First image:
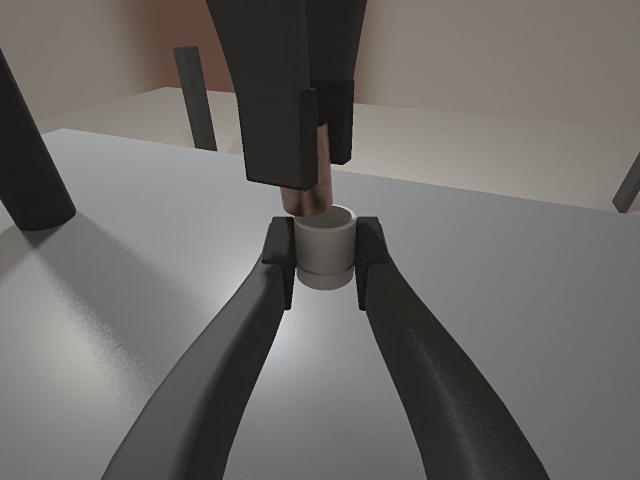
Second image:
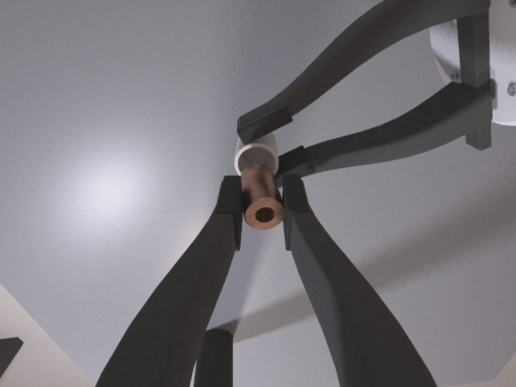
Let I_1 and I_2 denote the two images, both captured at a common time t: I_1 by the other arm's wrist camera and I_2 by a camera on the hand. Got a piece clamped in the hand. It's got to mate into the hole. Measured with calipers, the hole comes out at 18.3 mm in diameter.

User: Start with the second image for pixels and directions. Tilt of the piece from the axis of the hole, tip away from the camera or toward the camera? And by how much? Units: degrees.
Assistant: toward, 1°

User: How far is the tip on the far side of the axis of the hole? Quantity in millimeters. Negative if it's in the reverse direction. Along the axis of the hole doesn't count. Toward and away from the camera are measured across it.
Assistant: 6.4

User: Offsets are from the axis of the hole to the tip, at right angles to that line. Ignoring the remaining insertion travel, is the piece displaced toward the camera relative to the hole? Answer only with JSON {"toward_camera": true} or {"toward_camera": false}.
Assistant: {"toward_camera": false}

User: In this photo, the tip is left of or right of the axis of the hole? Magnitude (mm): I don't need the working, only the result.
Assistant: right, 0.5 mm

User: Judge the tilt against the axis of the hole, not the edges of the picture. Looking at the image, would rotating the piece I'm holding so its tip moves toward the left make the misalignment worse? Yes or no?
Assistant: Yes

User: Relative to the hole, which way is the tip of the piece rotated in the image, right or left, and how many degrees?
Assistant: Left, 7 degrees
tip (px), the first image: [308, 203]
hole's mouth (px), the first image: [325, 216]
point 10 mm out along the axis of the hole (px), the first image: [325, 188]
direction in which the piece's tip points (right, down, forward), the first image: [0.08, 0.80, 0.59]
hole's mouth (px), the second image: [256, 164]
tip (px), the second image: [257, 179]
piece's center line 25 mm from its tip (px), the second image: [264, 211]
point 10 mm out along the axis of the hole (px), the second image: [256, 174]
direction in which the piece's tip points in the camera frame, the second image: [-0.12, -0.58, 0.81]
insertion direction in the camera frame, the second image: [0.01, -0.56, 0.83]
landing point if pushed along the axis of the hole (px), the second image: [257, 175]
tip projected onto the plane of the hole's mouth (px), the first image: [308, 212]
